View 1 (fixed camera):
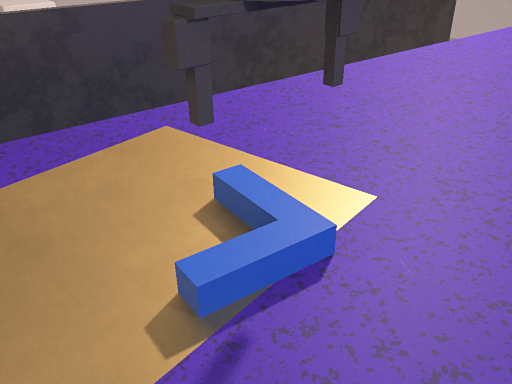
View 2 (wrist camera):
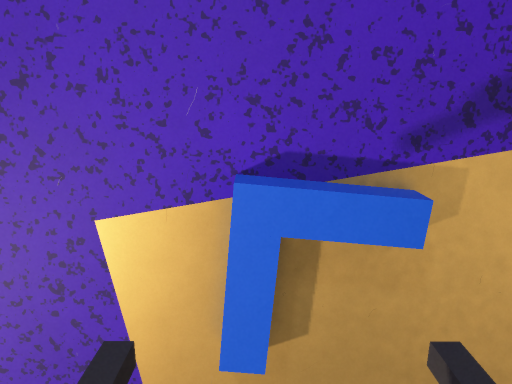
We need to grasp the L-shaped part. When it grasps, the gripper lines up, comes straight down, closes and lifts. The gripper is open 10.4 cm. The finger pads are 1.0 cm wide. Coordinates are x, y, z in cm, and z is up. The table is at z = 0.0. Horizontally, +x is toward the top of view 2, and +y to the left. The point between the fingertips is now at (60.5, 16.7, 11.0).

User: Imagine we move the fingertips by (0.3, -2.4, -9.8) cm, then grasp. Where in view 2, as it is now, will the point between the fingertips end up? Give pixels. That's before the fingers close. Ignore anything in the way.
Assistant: (308, 241)

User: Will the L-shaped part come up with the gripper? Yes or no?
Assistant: No

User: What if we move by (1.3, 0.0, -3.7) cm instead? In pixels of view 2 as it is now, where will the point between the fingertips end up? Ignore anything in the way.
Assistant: (276, 271)

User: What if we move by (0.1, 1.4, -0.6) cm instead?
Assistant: (243, 338)

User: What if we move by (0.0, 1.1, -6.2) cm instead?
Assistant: (251, 272)
